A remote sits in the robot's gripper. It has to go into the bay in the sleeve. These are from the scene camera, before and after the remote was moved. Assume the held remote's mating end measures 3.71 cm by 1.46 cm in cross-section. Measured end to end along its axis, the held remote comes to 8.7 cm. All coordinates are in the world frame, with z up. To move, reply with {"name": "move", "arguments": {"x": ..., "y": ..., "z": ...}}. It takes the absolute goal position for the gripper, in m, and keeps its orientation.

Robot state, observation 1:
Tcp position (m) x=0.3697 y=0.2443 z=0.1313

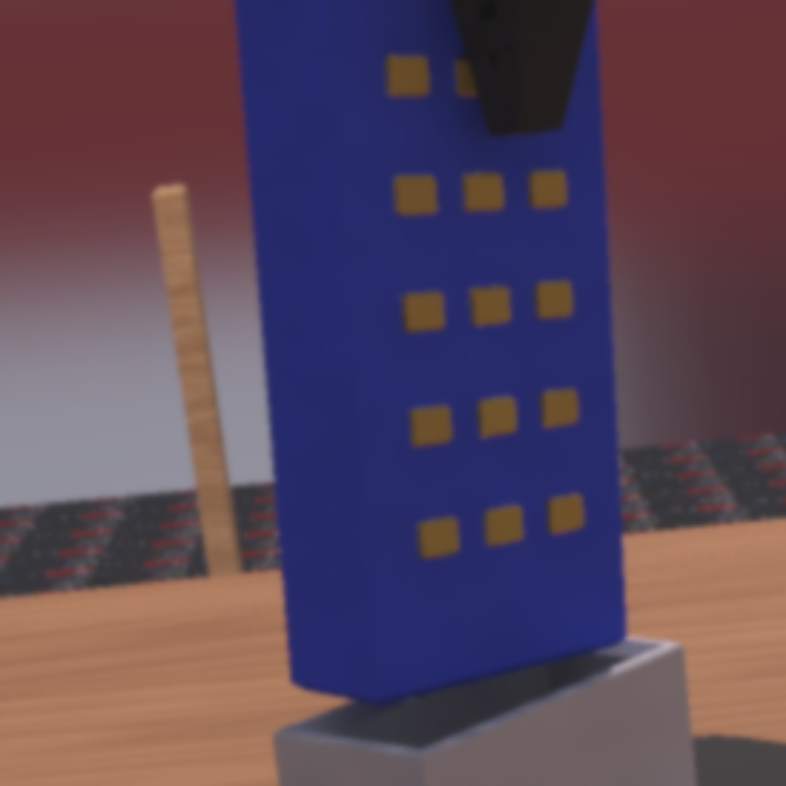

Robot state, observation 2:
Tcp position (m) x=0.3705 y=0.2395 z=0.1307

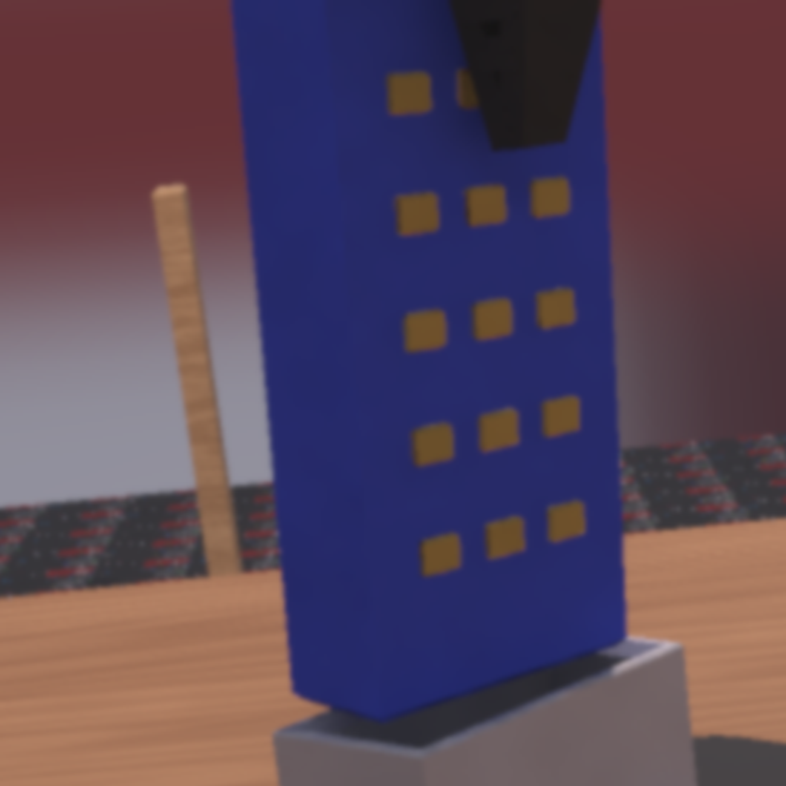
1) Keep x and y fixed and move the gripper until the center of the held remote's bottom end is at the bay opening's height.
{"name": "move", "arguments": {"x": 0.3705, "y": 0.2395, "z": 0.1299}}
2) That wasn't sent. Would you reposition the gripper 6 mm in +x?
{"name": "move", "arguments": {"x": 0.3765, "y": 0.2395, "z": 0.1307}}
